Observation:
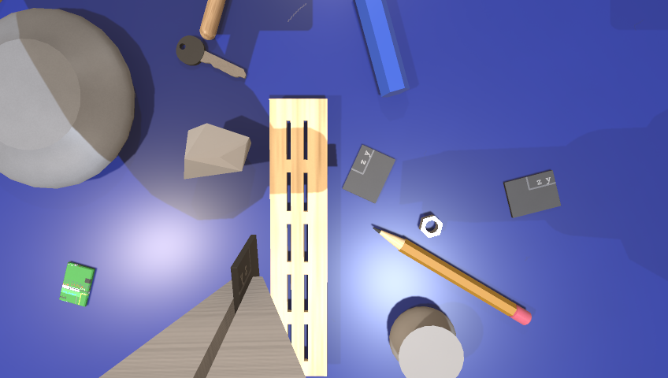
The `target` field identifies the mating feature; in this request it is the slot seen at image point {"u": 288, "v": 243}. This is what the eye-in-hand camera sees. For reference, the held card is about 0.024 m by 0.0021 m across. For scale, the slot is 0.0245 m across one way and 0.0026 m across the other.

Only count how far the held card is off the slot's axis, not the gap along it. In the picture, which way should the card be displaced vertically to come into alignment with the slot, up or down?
Down
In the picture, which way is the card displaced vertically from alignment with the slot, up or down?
Up
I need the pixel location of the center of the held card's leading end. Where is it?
x=256, y=263
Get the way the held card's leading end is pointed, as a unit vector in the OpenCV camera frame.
[-0.04, -0.18, 0.98]
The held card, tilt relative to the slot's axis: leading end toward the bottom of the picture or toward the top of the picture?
Up
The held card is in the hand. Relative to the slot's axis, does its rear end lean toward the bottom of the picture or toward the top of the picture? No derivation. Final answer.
Down
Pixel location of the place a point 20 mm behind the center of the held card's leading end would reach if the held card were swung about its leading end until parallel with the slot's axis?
x=241, y=279
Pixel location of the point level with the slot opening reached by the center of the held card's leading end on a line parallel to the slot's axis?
x=289, y=227
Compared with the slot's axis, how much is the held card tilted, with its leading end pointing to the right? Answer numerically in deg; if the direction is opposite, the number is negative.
-4
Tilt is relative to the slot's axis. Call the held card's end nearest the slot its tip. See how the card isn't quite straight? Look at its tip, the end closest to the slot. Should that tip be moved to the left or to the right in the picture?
Right
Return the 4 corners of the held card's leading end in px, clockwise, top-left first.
x=250, y=234, x=256, y=234, x=260, y=291, x=255, y=292
